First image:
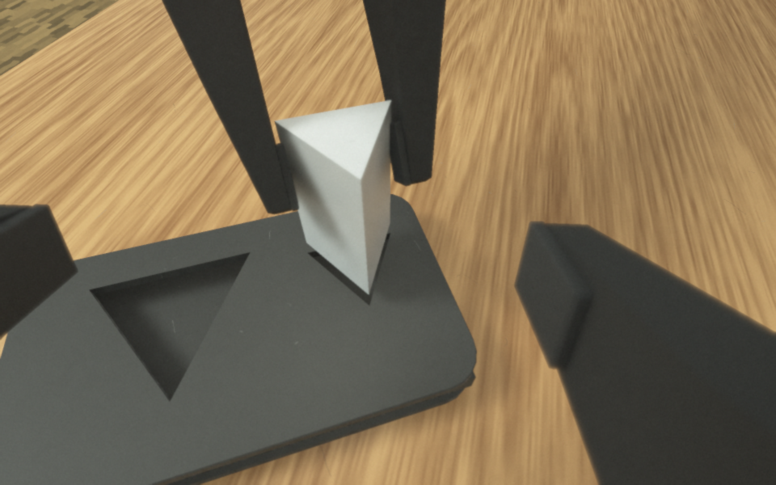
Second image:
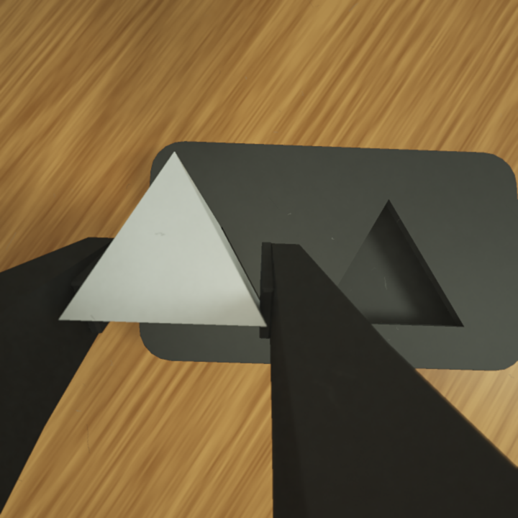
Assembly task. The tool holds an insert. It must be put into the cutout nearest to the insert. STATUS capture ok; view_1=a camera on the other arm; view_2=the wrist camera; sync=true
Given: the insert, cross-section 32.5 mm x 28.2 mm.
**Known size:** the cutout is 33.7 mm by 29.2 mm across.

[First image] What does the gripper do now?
It's lined up and straight, so guide it straight in.
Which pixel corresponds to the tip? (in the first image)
[355, 251]
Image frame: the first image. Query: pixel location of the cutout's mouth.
[355, 262]
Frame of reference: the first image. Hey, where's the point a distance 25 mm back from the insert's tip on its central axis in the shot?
[350, 205]
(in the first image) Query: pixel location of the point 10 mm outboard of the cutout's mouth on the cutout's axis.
[354, 246]
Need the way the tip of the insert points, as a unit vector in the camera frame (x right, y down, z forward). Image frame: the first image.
[0.00, 0.60, 0.80]
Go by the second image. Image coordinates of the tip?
[216, 275]
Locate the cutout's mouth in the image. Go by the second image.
[219, 275]
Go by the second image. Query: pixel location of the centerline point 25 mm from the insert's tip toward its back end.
[202, 271]
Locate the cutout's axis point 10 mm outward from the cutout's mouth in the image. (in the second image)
[215, 274]
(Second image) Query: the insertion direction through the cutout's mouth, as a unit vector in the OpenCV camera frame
[-0.01, 0.09, 1.00]
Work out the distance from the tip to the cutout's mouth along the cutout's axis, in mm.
6.7 mm
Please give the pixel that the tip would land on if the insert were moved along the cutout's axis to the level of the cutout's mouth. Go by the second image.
[219, 275]
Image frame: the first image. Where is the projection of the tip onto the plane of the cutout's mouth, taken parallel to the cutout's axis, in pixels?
[356, 262]
